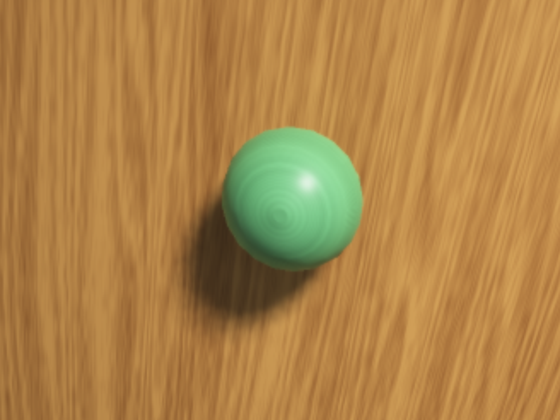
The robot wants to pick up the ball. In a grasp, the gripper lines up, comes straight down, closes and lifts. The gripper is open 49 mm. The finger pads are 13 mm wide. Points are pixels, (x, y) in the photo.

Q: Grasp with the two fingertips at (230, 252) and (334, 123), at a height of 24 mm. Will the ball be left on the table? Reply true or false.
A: false
